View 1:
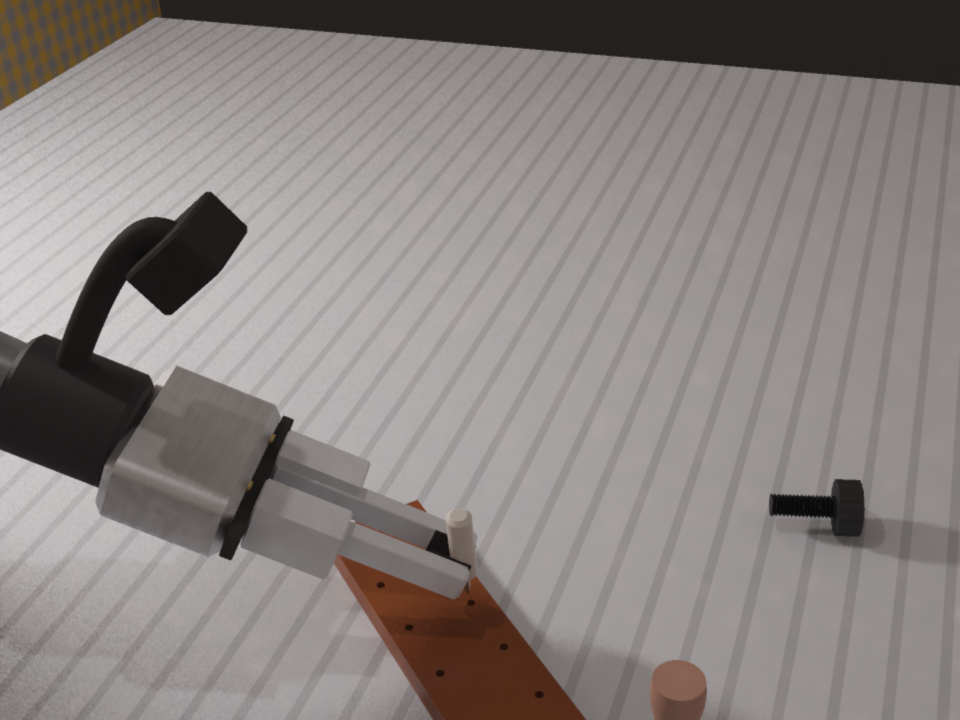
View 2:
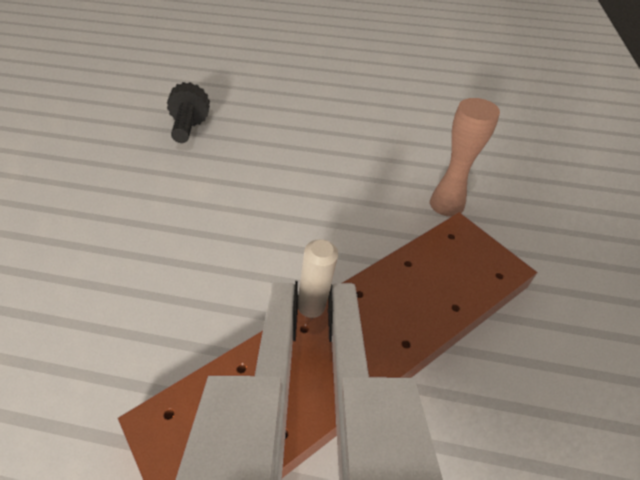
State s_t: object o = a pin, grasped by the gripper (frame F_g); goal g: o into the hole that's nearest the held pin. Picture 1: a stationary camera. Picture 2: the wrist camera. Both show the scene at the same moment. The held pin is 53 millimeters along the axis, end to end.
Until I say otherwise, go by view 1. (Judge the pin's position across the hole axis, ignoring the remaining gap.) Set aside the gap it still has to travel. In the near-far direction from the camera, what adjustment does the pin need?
Move it farther from the camera.
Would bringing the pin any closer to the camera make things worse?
Yes
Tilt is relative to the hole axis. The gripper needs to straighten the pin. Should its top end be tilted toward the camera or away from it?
away
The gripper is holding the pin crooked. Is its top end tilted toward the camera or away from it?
toward
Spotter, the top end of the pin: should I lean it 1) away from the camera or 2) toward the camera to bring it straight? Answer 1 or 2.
1
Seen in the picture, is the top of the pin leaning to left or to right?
left
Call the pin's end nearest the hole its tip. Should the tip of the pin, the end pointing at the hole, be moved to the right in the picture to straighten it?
No
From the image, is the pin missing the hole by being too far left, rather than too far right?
Yes
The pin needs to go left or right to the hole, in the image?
Right
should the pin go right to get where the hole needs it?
yes
